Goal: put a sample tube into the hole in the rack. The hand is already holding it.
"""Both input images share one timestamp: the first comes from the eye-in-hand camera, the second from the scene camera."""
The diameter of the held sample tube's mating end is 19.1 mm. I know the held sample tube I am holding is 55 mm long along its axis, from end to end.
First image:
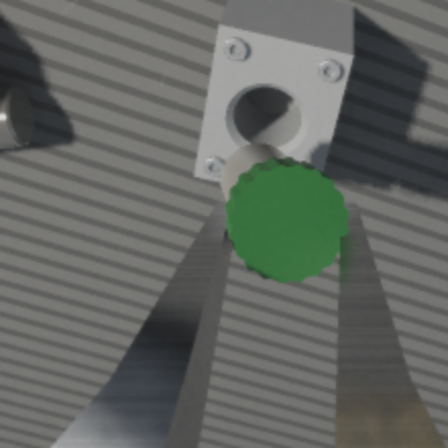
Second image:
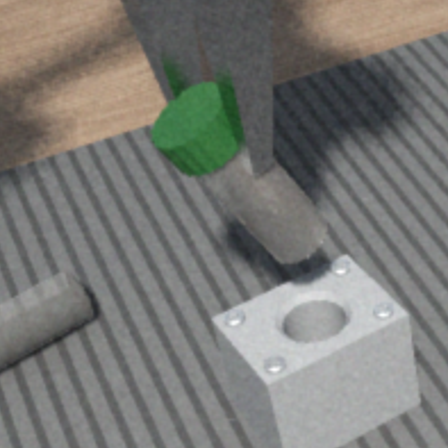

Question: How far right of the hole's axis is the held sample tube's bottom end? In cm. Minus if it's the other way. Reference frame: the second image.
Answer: +0.1
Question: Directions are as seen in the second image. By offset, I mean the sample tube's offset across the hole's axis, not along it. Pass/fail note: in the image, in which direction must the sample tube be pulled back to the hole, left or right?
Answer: Left
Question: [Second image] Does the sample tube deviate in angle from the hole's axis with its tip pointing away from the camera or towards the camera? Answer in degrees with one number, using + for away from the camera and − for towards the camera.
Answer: +1.9
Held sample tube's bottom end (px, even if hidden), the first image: (257, 179)
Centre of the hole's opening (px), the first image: (266, 121)
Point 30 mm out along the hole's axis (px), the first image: (256, 174)
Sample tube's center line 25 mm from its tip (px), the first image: (270, 196)
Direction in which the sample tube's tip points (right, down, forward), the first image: [-0.22, -0.19, 0.96]
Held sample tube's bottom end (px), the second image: (302, 239)
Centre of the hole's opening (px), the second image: (313, 316)
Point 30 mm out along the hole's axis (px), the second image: (298, 241)
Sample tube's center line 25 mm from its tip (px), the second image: (253, 186)
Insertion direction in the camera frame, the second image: [0.05, 0.74, 0.67]
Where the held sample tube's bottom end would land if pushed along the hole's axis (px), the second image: (317, 313)
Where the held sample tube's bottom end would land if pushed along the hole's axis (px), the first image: (267, 126)
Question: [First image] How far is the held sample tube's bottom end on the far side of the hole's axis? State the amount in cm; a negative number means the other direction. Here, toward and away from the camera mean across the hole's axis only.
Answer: +0.2
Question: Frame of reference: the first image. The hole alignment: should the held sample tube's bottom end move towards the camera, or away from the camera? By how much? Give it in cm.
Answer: 0.2 cm towards
